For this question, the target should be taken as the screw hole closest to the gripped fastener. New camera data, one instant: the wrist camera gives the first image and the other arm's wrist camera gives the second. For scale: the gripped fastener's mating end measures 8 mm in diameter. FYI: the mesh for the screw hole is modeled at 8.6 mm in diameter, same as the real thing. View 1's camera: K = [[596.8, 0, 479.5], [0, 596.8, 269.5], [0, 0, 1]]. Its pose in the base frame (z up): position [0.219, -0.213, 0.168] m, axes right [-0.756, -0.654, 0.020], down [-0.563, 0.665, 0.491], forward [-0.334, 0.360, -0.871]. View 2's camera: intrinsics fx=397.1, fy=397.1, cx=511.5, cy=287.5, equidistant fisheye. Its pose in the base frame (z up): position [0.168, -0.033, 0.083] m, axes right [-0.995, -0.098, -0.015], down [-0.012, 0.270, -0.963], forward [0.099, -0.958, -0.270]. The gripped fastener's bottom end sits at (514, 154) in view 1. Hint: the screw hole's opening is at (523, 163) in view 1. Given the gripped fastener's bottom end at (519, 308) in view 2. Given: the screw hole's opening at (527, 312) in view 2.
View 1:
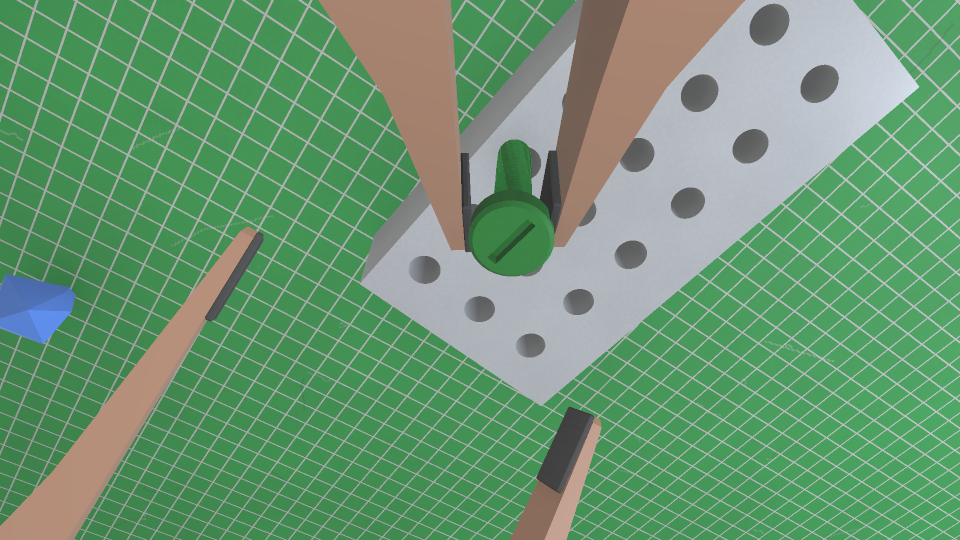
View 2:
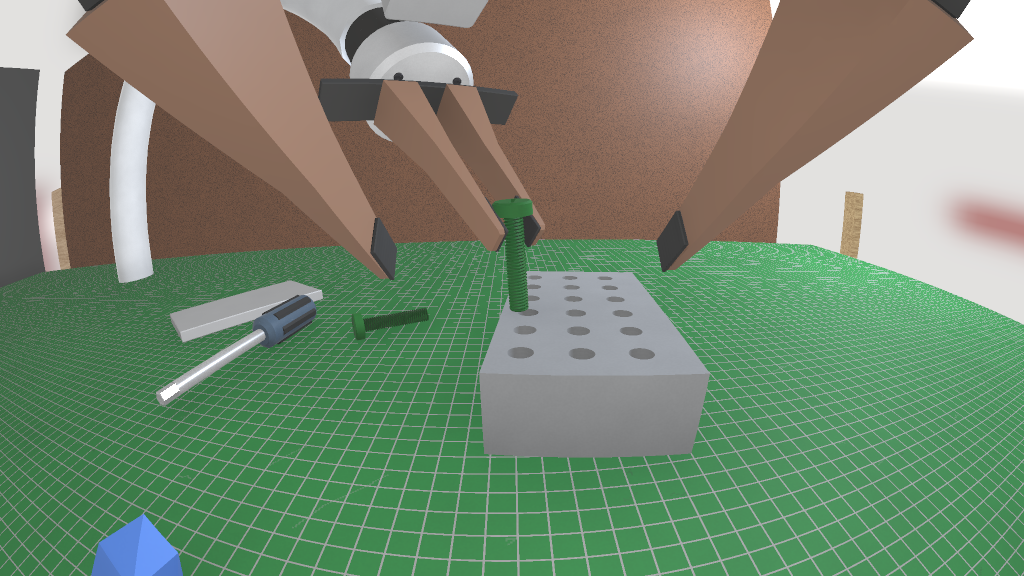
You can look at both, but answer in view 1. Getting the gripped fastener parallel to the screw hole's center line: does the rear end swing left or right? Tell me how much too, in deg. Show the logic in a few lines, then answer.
Tip at (514, 154)
30 mm back along its center line: (512, 208)
If it were straight, that would be at (525, 204)
The difference has a component of 13.4 px left
At about 5.16 px/mm, that's 13.4 / 5.16 = 2.6 mm
Its rear end leans asin(2.6 / 30) = 5° that way, so its tip points right
Answer: right, 5 degrees
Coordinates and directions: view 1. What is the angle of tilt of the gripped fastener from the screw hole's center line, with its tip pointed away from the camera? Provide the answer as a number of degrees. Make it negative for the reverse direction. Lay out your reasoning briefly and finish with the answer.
Tip at (514, 154)
30 mm back along its center line: (512, 208)
If it were straight, that would be at (525, 204)
The difference has a component of 1.0 px away from the camera
At about 4.73 px/mm, that's 1.0 / 4.73 = 0.2 mm
Its rear end leans asin(0.2 / 30) = 0° that way
Answer: 0
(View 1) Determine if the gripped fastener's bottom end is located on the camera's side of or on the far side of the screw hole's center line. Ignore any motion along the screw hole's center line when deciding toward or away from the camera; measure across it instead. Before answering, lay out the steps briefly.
View 1: tip at (514, 154), screw hole at (523, 163)
View 2: tip at (519, 308), screw hole at (527, 312)
Let g be the gap along the axis, d the offset away from view 1's camera, and s the offset to the right in view 1
s ≈ -1.6 mm
In view 1 it looks -2.6 mm out along the axis: 0.34 g + 0.94 d + 0.02 s = -2.6
In view 2 it looks 1.6 mm out along the axis: 0.94 g - 0.2 d + 0.26 s = 1.6
Solving: g = 1.5 mm, d = -3.3 mm
Answer: camera's side
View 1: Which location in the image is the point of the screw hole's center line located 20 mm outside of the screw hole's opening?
(531, 195)
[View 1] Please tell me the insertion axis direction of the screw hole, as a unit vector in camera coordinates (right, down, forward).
[-0.02, -0.49, 0.87]
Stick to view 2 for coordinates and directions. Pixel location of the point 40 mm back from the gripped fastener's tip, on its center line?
(512, 210)
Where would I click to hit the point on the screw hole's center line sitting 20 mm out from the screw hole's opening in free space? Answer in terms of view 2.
(527, 264)
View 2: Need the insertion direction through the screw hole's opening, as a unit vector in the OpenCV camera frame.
[0.02, 0.96, 0.27]
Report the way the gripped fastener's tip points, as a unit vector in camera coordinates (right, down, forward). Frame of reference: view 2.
[0.07, 0.94, 0.34]
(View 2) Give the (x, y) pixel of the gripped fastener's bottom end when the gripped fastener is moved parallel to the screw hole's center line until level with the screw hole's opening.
(519, 311)
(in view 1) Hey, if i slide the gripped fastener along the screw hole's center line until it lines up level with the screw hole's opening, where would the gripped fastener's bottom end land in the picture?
(514, 152)
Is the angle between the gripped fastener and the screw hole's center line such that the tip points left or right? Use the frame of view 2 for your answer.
right
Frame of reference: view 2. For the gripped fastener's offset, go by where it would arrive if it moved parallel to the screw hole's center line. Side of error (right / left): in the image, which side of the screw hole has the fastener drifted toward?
Left
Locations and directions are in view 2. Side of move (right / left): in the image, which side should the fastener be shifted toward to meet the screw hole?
Right
